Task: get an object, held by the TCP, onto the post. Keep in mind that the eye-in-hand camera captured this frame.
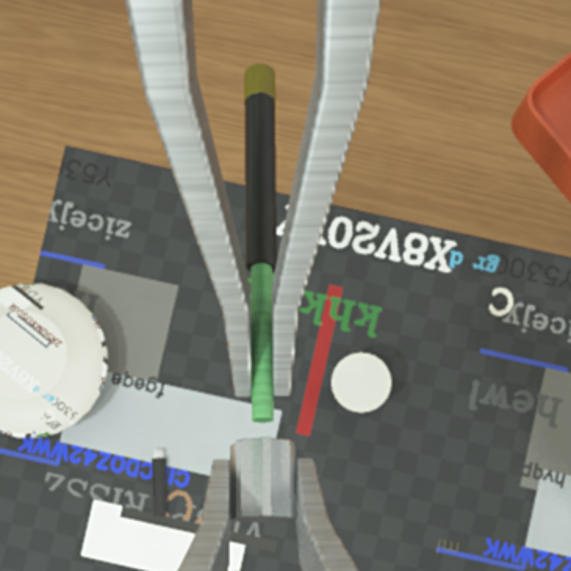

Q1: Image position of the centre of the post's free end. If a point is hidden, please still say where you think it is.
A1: (262, 420)
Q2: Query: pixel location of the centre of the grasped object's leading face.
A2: (263, 444)
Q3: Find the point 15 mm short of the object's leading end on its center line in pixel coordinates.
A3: (263, 500)
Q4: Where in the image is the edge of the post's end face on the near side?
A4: (262, 417)
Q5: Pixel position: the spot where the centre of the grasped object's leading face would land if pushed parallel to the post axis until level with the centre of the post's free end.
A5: (262, 420)
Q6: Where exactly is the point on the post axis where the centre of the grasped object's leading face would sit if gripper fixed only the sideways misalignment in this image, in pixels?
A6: (263, 444)
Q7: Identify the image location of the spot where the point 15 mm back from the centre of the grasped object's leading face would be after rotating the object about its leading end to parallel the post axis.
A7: (263, 500)
